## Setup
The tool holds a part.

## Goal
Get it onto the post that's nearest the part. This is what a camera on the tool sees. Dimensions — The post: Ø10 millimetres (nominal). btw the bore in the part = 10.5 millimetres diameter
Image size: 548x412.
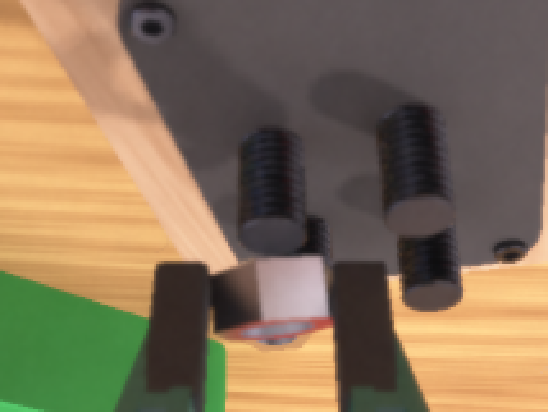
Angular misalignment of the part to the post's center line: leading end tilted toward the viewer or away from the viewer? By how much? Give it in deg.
toward, 18°
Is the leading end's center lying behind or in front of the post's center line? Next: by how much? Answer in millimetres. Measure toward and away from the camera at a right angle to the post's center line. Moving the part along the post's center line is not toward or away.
behind, 4 mm
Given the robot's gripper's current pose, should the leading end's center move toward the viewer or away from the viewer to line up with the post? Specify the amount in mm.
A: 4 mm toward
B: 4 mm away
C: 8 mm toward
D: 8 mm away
A
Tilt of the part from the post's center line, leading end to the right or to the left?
left
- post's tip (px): (271,238)
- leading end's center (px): (270,270)
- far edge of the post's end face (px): (271,256)
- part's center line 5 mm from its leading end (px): (274,305)
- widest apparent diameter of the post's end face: 68 px
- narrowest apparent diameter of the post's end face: 37 px
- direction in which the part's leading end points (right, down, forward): [-0.12, -0.98, 0.19]
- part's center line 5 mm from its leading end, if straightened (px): (270,301)
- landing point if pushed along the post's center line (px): (270,252)
